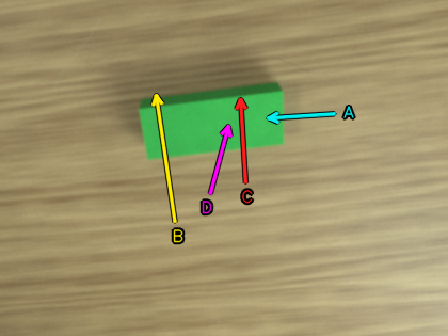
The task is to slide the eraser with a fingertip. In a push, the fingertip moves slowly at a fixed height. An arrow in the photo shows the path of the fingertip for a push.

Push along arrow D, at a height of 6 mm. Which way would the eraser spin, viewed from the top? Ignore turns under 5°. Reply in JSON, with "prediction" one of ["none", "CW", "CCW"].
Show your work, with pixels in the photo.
The push goes from (210, 193) to (228, 126).
In the photo, it goes mostly up.
The center of mass is at (211, 121).
The push's line passes right of the center of mass.
Pushing up, right of the center of mass, turns it counterclockwise.
Answer: {"prediction": "CCW"}
